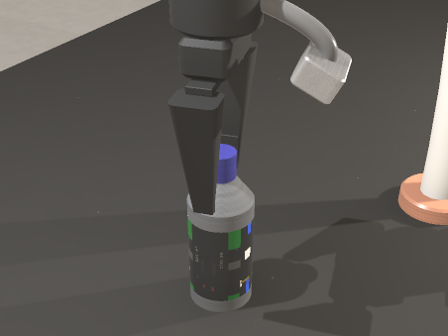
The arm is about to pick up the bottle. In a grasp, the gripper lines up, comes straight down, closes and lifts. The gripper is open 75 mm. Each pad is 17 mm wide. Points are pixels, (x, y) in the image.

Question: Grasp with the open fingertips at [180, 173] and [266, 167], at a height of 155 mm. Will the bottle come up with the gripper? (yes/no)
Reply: no
